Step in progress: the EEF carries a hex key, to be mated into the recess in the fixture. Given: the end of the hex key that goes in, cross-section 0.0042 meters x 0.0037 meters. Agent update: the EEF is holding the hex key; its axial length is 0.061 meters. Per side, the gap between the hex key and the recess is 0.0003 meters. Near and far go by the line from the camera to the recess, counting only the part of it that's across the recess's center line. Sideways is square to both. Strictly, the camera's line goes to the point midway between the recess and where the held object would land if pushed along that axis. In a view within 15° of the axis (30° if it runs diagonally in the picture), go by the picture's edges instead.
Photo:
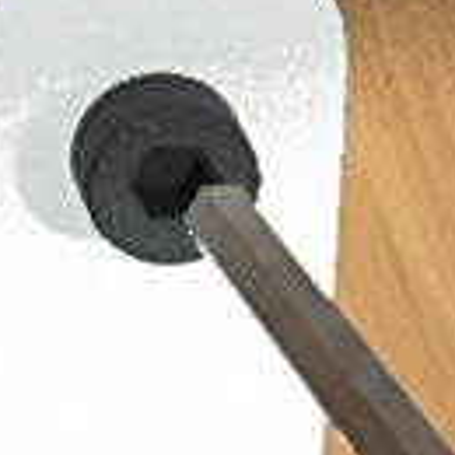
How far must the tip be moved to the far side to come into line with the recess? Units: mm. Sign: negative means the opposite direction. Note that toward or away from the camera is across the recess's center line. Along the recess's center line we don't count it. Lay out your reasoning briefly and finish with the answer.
Tip at (218, 214), recess at (174, 188)
Gap along the axis ≈ 10.7 mm
Pushed straight in, it lands at (179, 137)
Its miss has a component of 44.2 px to the near side
Scale that way ≈ 15.74 px/mm
Offset = 44.2 / 15.74 = 2.8 mm
So: 2.8
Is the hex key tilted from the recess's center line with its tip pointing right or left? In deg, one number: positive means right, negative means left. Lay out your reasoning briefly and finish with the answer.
Tip at (218, 214)
20 mm back along its center line: (348, 384)
If it were straight, that would be at (305, 386)
The difference has a component of 39.8 px right
At about 20.52 px/mm, that's 39.8 / 20.52 = 1.9 mm
Its back end leans asin(1.9 / 20) = 5° that way, so its tip points left
So: -5
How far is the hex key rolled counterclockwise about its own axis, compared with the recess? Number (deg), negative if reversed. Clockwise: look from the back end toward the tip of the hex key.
0
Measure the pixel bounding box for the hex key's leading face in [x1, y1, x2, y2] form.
[183, 183, 253, 246]
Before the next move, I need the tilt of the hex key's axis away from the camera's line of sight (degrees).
30 degrees
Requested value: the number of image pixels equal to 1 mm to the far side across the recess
15.7
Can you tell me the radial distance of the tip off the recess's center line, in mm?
3.2 mm
